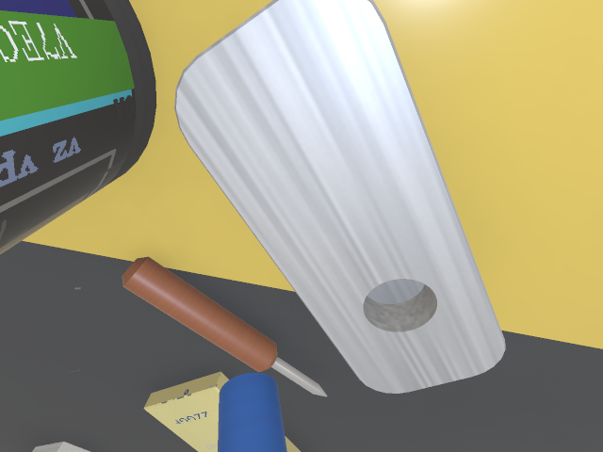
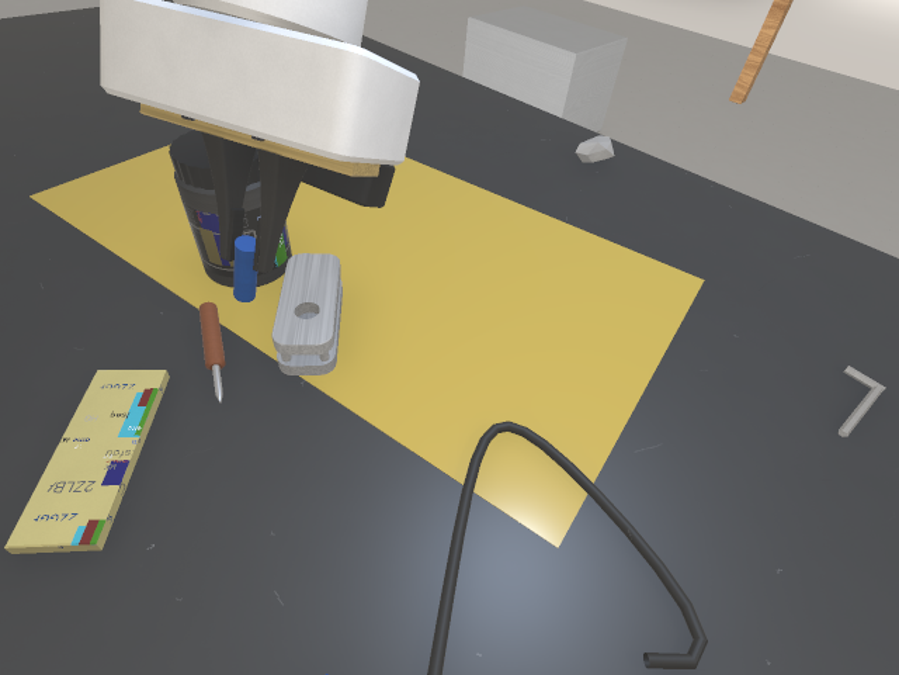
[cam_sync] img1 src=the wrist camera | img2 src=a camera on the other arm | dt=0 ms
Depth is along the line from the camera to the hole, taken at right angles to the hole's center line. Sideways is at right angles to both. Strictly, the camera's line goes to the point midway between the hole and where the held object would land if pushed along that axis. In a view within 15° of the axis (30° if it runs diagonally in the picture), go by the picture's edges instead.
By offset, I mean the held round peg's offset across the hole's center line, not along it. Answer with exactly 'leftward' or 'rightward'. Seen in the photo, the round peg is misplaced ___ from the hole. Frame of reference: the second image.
leftward
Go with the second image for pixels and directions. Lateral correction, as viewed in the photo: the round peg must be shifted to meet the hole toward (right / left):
Right
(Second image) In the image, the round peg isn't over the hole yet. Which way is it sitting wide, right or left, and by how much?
Left, 28.9 mm
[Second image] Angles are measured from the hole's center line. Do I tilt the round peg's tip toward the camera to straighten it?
Yes.
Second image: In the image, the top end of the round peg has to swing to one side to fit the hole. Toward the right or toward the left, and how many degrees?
Toward the left, 11.7°
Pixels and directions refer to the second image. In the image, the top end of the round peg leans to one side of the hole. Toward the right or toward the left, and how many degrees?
Toward the right, 11.7°
